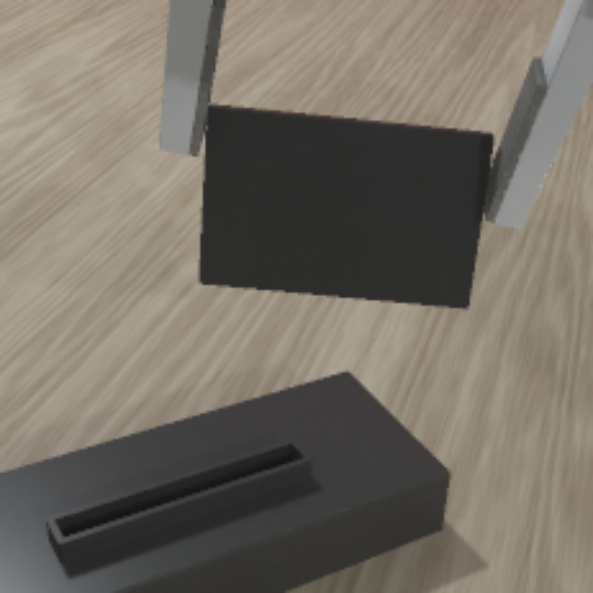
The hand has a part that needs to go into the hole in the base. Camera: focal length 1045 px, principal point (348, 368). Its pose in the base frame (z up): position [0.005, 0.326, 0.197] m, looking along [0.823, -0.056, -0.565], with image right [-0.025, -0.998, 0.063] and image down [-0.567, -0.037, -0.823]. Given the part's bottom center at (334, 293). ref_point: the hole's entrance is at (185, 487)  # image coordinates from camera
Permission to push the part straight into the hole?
Not yet. Tilt the part's upper end 3° left and 12° toward the camera, pivoting on its bottom. Turn it 32° counterclockwise, as seen from its upper end. Shift the part 34 mm left and 9 mm toward the camera. Then slide it straight in.
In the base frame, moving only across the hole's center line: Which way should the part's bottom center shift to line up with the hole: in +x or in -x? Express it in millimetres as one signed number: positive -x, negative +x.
10
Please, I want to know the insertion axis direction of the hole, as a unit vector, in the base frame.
[0.00, 0.00, -1.00]
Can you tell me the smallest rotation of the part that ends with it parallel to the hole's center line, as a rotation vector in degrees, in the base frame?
[-3, -12, 0]
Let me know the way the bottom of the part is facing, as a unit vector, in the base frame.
[-0.21, 0.05, -0.98]
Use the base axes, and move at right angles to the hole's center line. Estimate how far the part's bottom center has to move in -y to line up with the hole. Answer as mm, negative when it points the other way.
-34
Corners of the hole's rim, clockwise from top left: (54, 519), (291, 443), (304, 457), (63, 537)
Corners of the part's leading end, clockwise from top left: (200, 278), (466, 303), (468, 309), (198, 284)
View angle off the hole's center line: 49°
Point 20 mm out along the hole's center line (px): (183, 422)
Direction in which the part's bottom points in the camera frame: [-0.10, 0.92, 0.37]
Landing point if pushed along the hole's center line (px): (323, 465)
